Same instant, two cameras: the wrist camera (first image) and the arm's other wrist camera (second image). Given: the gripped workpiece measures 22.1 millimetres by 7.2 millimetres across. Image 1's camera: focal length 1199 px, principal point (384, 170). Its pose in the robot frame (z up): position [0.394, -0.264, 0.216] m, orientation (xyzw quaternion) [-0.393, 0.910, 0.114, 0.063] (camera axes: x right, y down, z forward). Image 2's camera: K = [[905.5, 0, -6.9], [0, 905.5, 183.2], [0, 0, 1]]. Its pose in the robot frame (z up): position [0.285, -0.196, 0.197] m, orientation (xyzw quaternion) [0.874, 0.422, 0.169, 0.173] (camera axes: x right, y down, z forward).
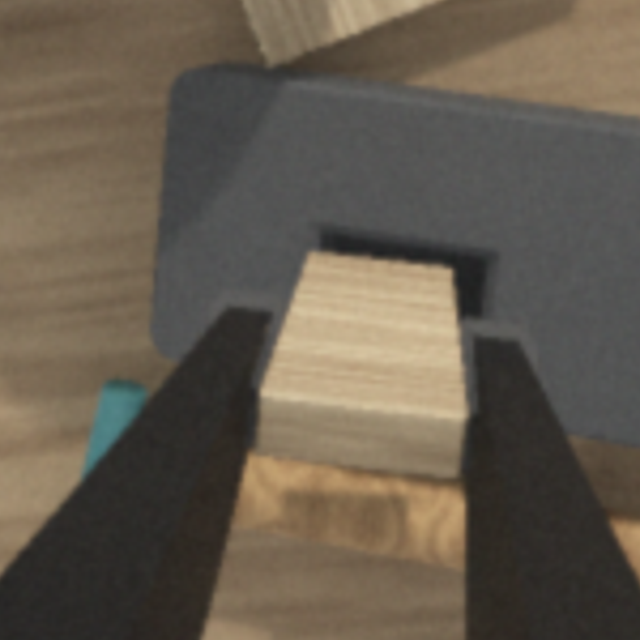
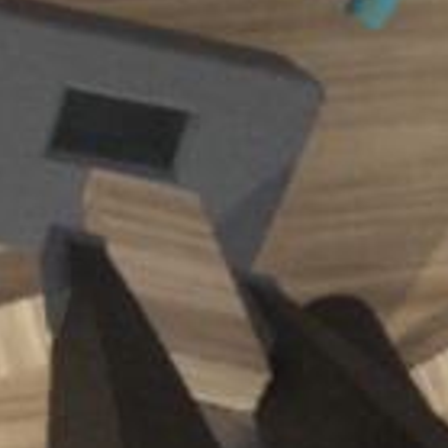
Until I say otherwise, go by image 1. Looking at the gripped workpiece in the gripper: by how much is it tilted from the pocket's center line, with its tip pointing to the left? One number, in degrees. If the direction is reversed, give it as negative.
10

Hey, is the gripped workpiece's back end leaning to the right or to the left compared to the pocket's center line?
right

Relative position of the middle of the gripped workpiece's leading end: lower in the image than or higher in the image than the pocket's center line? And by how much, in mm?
6 mm higher

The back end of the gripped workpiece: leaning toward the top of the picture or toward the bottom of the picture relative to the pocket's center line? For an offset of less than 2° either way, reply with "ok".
ok

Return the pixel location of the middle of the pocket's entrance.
(396, 288)

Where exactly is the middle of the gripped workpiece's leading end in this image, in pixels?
(378, 281)

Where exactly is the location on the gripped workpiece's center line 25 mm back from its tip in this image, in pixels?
(372, 331)

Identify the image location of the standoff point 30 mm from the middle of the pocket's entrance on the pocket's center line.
(357, 339)

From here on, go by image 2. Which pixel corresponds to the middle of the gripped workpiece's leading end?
(139, 196)

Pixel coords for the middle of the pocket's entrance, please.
(123, 133)

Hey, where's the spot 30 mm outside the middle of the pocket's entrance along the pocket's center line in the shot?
(166, 195)

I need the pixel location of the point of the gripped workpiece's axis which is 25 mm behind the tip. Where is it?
(155, 254)

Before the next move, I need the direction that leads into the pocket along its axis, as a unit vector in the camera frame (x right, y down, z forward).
[-0.15, -0.45, 0.88]

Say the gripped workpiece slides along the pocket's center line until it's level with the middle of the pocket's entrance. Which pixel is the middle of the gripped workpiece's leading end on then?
(114, 157)

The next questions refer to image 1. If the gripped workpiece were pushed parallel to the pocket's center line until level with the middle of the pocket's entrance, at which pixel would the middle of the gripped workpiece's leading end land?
(400, 254)
